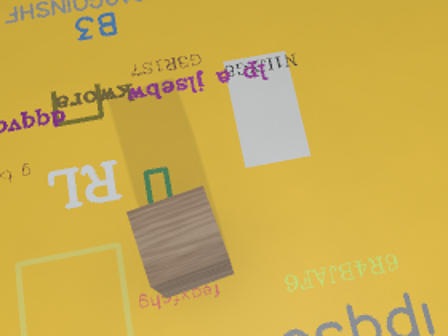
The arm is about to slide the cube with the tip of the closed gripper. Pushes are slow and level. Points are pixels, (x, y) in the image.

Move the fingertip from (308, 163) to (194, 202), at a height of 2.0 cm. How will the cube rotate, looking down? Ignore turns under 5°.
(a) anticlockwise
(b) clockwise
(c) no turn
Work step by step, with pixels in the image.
In the image, it goes mostly left.
The center of mass is at (183, 245). Projected to the push's height, it's at (181, 241).
The push's line passes above the center of mass.
Pushing left, above the center of mass, turns it counterclockwise.
Answer: a
